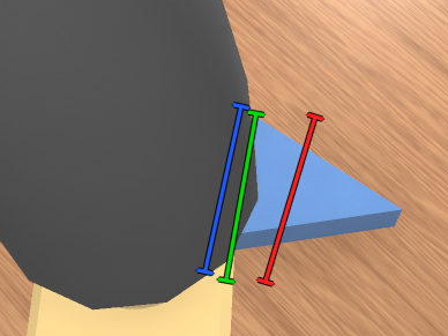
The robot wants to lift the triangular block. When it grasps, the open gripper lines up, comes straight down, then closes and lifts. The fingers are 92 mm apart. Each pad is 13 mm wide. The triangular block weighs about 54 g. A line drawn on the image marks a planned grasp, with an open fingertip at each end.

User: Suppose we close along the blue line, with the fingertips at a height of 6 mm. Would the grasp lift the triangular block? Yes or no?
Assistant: No
